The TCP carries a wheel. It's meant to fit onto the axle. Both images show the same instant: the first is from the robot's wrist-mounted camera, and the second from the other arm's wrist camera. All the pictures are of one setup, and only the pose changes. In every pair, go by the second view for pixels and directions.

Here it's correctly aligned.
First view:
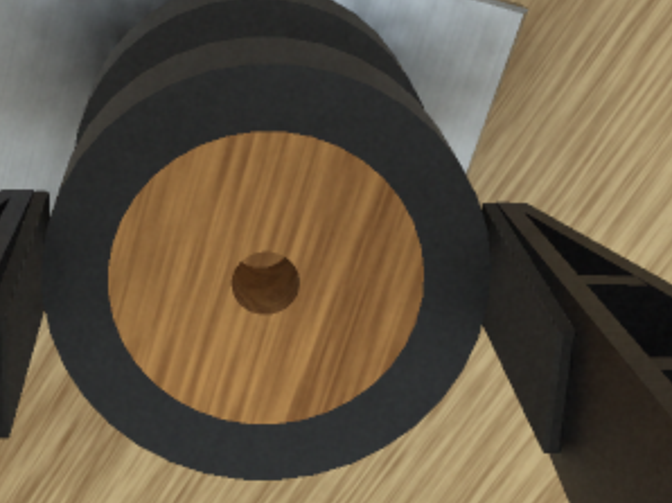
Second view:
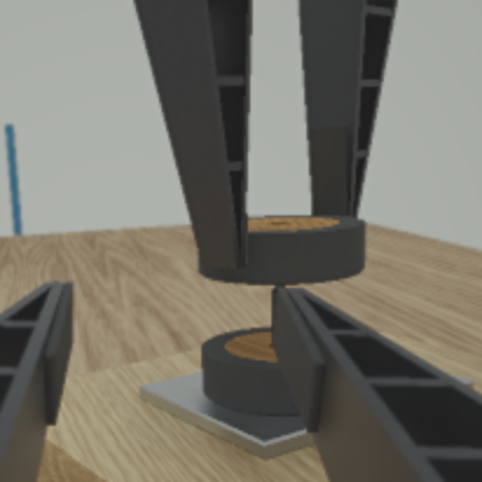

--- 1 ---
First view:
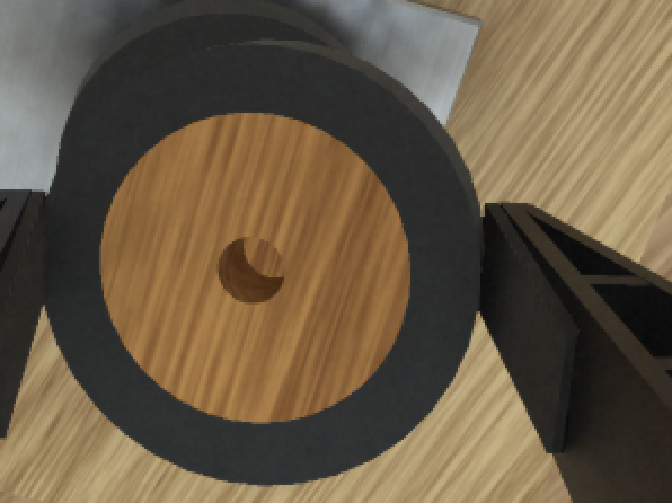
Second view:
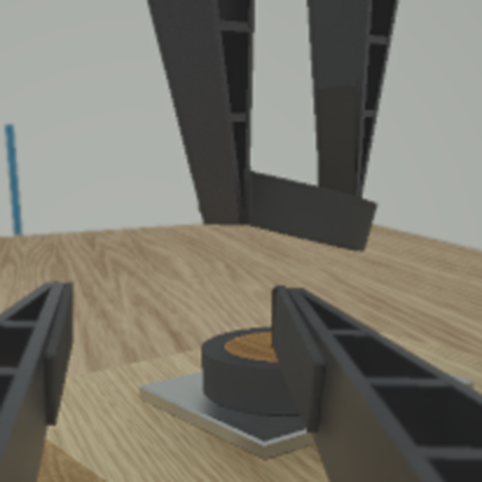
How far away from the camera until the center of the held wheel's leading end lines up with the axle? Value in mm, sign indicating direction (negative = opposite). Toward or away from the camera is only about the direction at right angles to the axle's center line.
+6.1
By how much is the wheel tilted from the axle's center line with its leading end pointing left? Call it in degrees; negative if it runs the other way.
+16
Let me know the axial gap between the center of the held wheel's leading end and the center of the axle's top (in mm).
16.9 mm

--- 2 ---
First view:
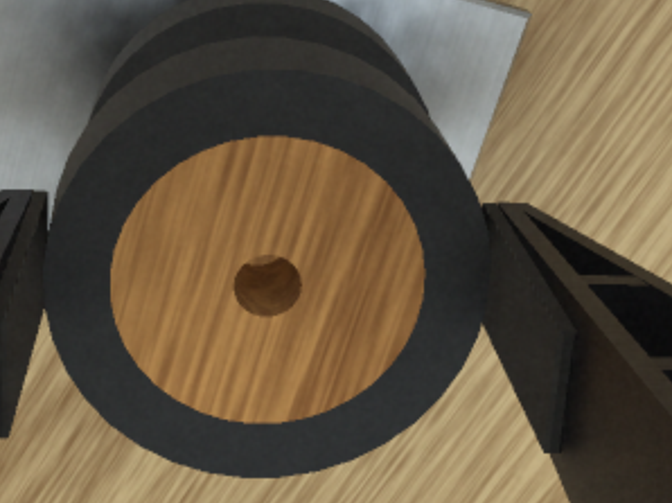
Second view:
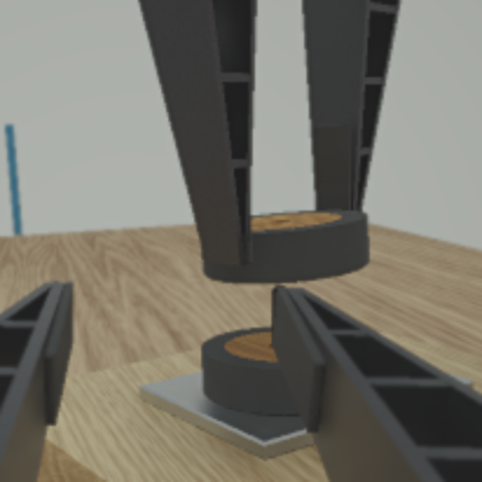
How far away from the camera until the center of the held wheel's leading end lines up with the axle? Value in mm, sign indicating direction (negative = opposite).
-0.3
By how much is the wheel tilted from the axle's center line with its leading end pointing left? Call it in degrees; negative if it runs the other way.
-3
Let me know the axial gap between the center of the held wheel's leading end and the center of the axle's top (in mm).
5.3 mm

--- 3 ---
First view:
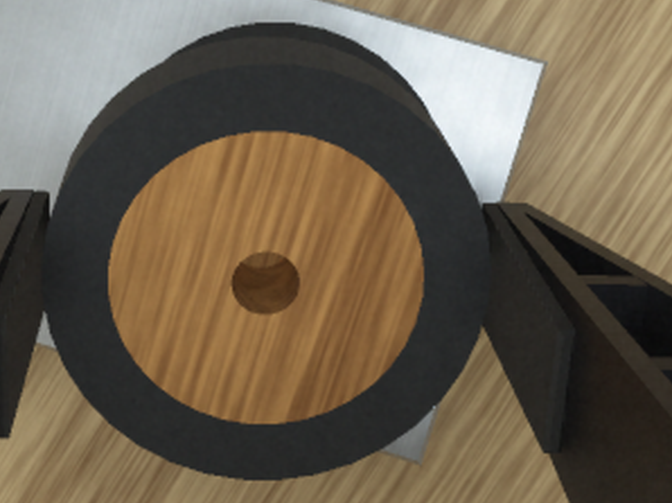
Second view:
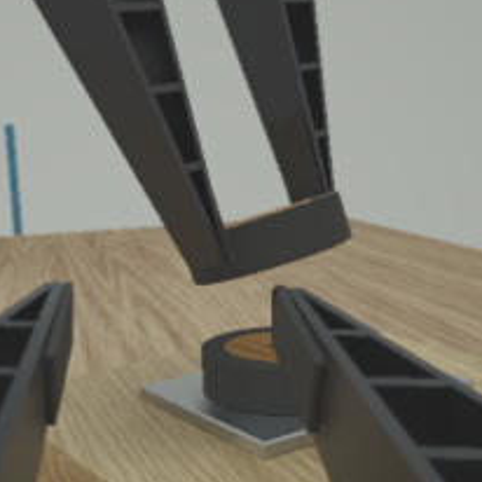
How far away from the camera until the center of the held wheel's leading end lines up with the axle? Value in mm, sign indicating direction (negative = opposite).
-1.7
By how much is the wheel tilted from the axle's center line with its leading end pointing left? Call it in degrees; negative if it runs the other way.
-16
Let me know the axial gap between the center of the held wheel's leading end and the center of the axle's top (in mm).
7.2 mm

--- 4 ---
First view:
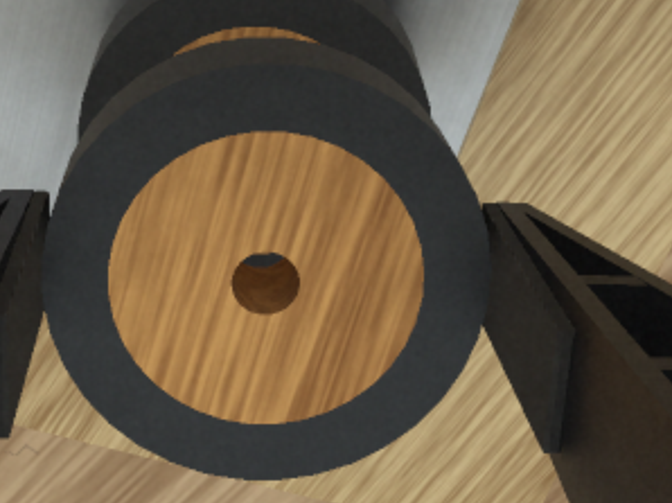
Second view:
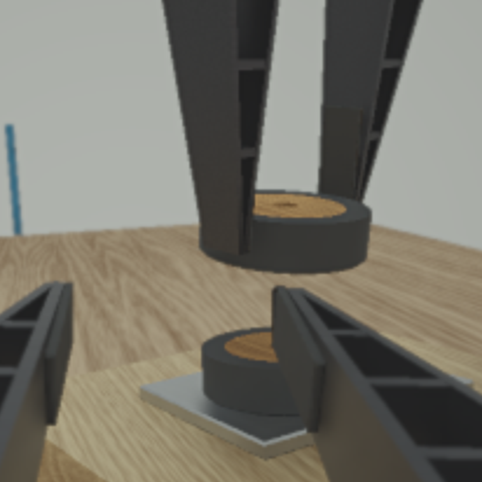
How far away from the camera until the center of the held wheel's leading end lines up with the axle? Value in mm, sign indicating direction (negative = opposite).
+1.2
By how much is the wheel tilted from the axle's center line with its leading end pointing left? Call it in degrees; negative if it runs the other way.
+5
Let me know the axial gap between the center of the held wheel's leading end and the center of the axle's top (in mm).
10.4 mm
